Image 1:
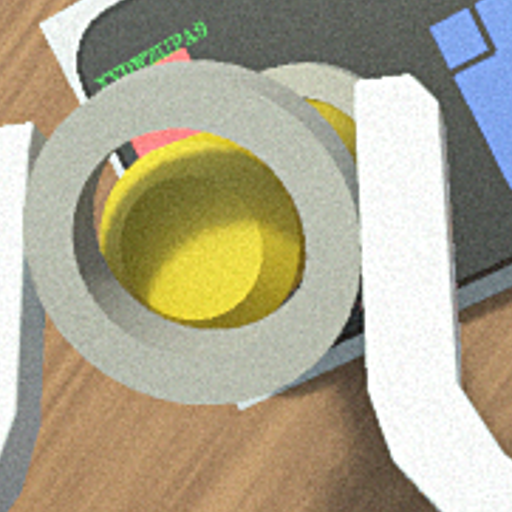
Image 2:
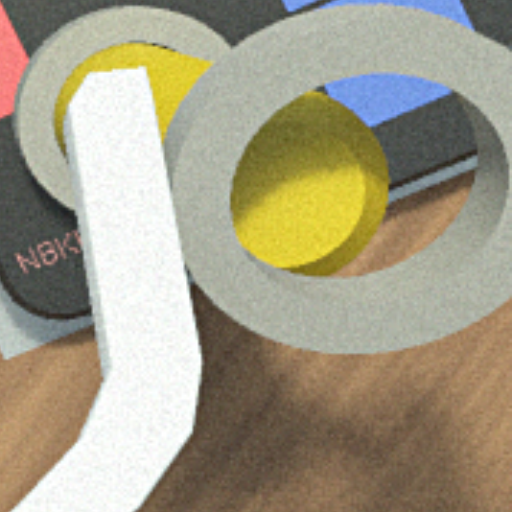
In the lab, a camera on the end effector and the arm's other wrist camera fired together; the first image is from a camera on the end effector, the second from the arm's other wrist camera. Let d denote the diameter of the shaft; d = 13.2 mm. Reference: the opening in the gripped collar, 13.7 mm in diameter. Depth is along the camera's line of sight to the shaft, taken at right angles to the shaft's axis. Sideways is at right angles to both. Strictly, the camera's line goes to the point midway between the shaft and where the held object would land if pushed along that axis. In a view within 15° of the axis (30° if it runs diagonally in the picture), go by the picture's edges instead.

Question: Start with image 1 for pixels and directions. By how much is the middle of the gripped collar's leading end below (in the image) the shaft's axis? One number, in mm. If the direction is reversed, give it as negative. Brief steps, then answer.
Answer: Leading end at (203, 223), shaft at (190, 248)
Gap along the axis ≈ 4.0 mm
Pushed straight on, it lands at (218, 213)
Its miss has a component of 35.7 px toward the top of the picture
Scale that way ≈ 15.81 px/mm
Offset = 35.7 / 15.81 = 2.3 mm
Answer: -2.3
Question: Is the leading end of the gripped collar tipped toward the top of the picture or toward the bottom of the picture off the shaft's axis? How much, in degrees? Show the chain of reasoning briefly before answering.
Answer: Leading end at (203, 223)
10 mm back along its center line: (159, 283)
If it were straight, that would be at (158, 252)
The difference has a component of 31.0 px toward the bottom of the picture
At about 18.76 px/mm, that's 31.0 / 18.76 = 1.7 mm
Its rear end leans asin(1.7 / 10) = 10° that way, so its leading end points toward the top of the picture
Answer: Up, 10°
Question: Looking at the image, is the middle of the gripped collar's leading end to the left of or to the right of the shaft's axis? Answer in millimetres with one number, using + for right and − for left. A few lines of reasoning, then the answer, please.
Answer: Leading end at (203, 223), shaft at (190, 248)
Gap along the axis ≈ 4.0 mm
Pushed straight on, it lands at (218, 213)
Its miss has a component of 28.6 px right
Scale that way ≈ 15.59 px/mm
Offset = 28.6 / 15.59 = 1.8 mm
Answer: 1.8
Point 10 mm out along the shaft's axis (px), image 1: (146, 278)
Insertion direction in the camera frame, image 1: [0.24, -0.16, 0.96]
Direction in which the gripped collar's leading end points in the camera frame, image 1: [0.24, -0.32, 0.92]
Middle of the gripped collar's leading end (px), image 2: (341, 169)
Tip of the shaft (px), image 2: (281, 195)
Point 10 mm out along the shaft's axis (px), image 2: (339, 225)
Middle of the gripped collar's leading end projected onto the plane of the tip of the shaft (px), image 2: (317, 159)
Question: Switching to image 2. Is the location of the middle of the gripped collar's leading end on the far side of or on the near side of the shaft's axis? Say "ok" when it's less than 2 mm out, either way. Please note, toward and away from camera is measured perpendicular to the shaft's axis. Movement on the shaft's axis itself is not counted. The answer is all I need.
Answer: ok
